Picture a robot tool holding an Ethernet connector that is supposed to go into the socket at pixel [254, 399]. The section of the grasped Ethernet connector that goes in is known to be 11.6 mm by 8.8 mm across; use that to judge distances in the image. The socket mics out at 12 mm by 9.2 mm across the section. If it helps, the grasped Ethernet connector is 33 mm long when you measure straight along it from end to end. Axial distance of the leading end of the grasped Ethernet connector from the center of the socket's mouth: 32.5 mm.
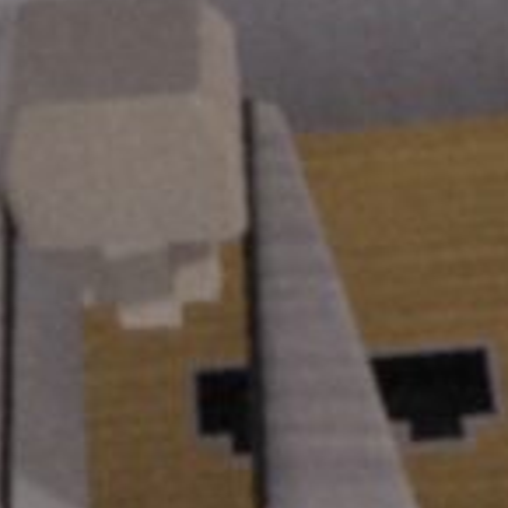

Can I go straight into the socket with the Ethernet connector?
No. Tilt the Ethernet connector's tail end 5° left and 9° toward the camera, pivoting on its tip. Shift the Ethernet connector 5 mm right and 5 mm toward the camera. Then push it straight in.
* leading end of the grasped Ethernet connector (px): (151, 271)
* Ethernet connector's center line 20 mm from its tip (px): (125, 144)
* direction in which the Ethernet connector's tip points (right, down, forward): [0.13, 0.55, 0.82]
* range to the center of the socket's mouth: 16.9 cm
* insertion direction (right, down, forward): [0.17, 0.39, 0.90]
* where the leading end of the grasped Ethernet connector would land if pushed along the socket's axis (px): (193, 368)
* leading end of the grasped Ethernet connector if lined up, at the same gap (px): (225, 307)
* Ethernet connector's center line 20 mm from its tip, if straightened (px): (115, 188)
